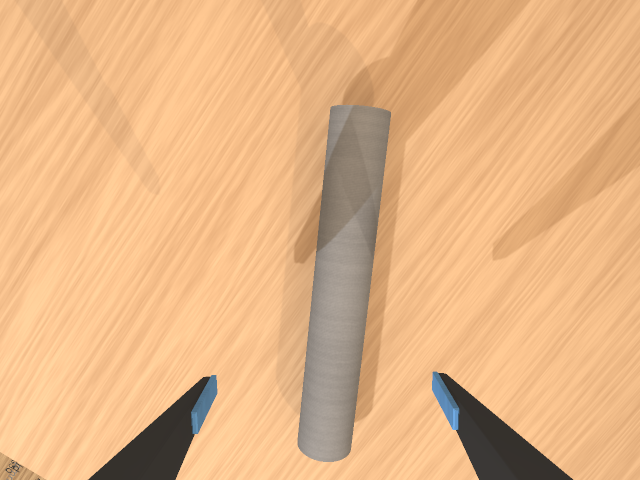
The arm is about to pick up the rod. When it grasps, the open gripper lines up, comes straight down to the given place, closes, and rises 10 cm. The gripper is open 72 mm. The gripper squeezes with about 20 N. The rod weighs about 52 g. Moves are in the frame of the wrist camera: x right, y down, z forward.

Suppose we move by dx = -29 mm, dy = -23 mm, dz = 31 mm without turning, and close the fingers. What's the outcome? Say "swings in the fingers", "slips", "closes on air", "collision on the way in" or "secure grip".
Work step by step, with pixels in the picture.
Open fingertips: [165, 302] and [341, 299]
Their height above the table: 11 mm
Way in: a finger hits the rod at [344, 301].
Answer: collision on the way in
